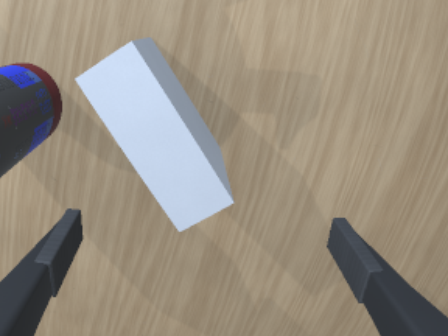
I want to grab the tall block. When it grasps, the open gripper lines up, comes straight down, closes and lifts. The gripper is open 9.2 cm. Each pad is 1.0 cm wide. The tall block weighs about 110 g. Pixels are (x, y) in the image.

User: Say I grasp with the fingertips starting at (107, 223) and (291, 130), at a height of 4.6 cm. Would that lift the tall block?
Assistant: Yes
